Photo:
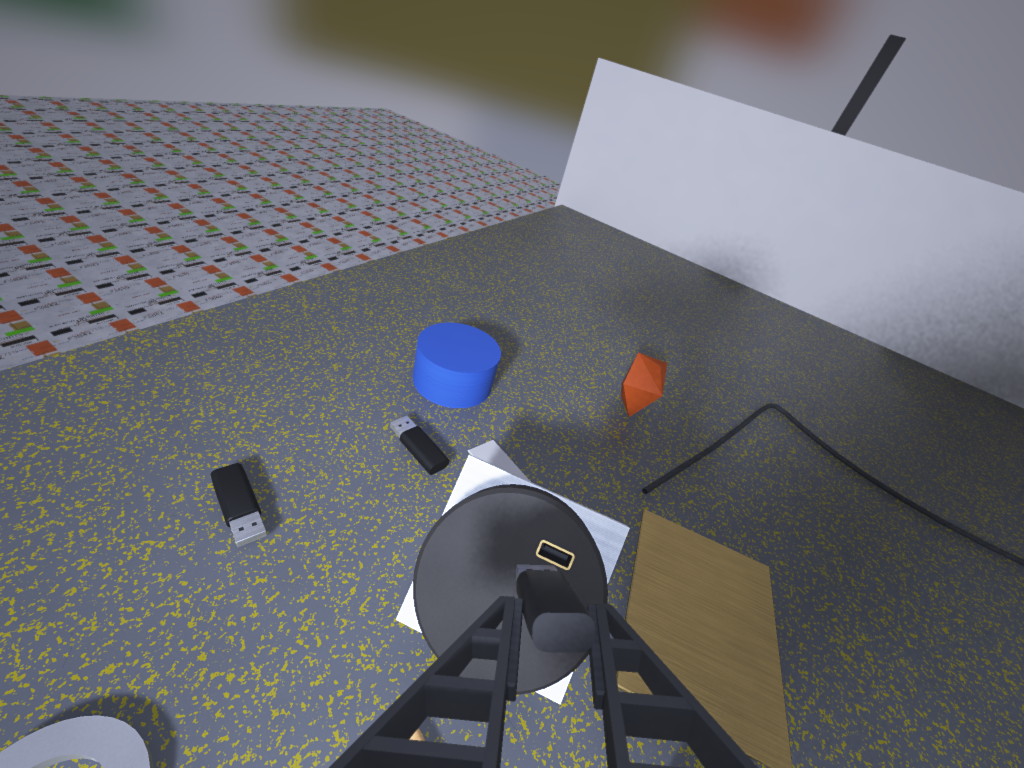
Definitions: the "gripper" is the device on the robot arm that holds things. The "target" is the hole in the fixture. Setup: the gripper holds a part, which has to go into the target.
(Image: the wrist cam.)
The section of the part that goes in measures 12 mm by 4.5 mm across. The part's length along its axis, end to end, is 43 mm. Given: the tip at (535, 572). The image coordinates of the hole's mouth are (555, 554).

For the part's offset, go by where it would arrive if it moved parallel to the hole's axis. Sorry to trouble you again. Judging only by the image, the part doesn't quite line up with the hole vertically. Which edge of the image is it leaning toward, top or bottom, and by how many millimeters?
Top, 2.3 mm

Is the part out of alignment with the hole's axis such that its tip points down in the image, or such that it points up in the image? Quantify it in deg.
Up, 2 degrees

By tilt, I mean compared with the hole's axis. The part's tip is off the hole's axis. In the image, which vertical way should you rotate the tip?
Down

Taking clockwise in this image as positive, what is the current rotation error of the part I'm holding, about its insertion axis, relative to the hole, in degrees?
-21°

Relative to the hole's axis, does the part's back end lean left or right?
Right

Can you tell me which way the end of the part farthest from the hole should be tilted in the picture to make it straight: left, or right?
Left

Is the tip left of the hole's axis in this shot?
Yes

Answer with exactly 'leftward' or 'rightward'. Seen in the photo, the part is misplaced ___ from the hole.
leftward

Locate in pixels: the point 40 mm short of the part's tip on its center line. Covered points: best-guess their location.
(561, 626)

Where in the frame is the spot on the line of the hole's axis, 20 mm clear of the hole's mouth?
(556, 568)

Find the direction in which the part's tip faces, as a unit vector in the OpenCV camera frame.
[-0.09, 0.11, 0.99]

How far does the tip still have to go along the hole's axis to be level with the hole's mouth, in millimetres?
Can't tell exactly from nearly end-on: about 18 to 37 mm. A side view would settle it.

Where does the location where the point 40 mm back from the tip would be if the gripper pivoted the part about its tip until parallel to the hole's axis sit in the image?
(531, 619)

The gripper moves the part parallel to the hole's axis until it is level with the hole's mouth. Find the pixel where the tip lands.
(537, 548)
